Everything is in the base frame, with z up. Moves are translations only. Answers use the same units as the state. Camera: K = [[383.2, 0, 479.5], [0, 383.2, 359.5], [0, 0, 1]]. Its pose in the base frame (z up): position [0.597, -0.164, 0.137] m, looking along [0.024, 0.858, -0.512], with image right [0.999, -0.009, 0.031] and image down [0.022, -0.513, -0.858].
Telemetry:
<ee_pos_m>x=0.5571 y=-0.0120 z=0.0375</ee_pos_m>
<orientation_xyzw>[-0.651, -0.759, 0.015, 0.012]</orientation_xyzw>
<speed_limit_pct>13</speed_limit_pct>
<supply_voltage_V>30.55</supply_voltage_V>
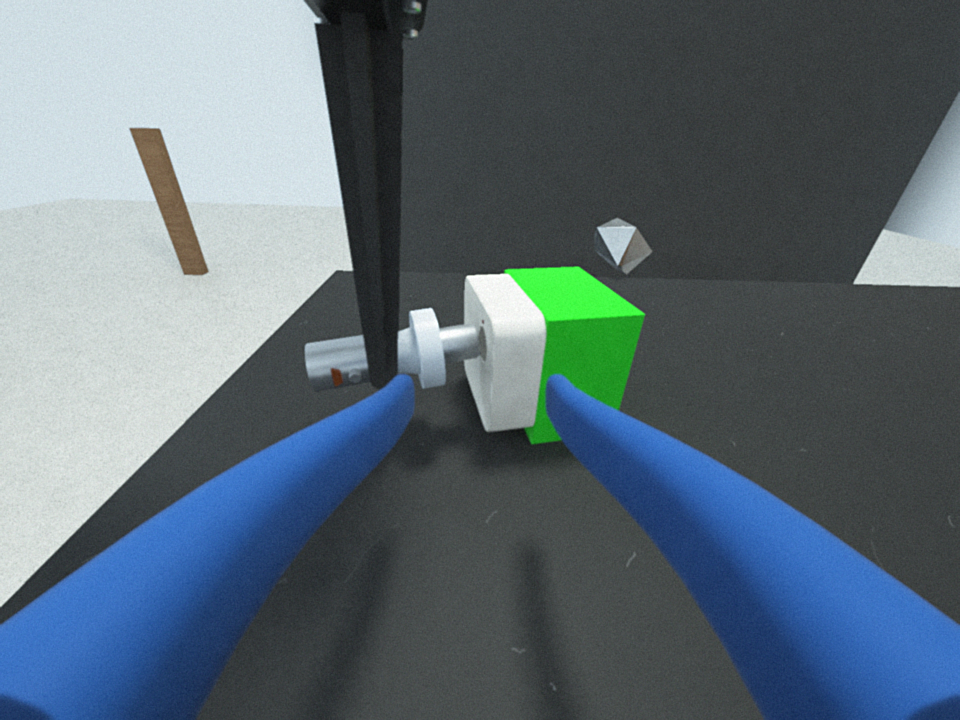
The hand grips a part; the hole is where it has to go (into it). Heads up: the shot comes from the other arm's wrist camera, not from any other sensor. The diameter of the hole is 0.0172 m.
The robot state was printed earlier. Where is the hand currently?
x=0.5571 y=-0.0120 z=0.0375
